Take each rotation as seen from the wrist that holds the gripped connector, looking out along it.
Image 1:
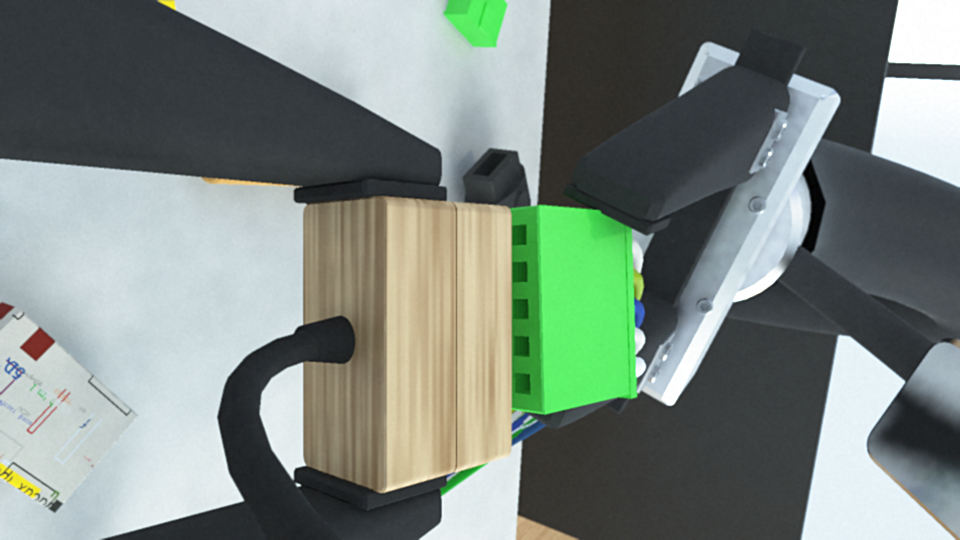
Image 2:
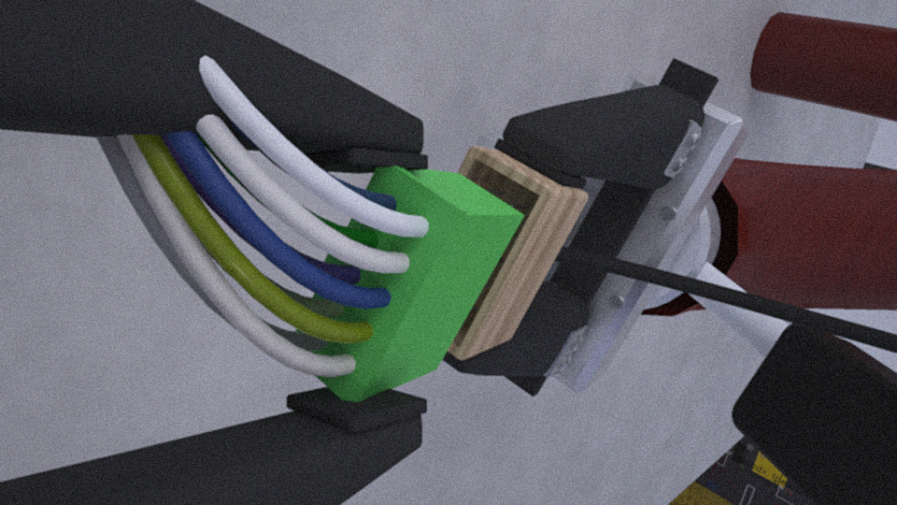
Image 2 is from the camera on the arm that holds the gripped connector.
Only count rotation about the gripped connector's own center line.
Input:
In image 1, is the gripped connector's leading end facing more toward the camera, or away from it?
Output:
Toward
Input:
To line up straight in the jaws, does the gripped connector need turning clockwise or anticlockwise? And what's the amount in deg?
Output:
31° anticlockwise
